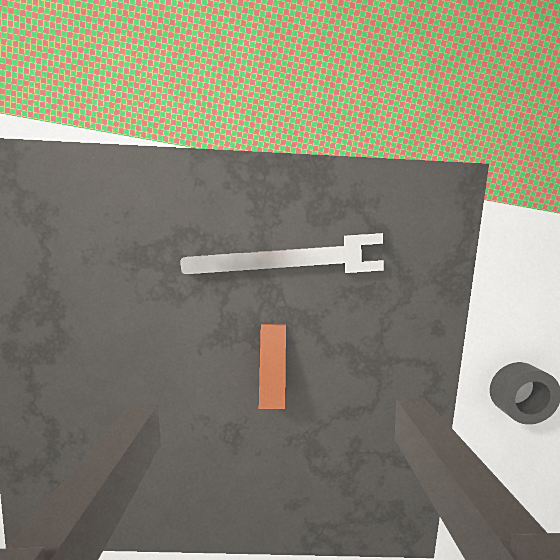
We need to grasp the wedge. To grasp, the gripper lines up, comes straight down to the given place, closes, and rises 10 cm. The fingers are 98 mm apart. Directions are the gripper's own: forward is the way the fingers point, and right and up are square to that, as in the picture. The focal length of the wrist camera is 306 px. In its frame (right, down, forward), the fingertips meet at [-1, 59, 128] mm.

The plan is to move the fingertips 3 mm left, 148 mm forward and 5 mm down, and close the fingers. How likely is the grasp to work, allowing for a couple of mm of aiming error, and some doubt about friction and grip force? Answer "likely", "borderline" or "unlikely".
borderline
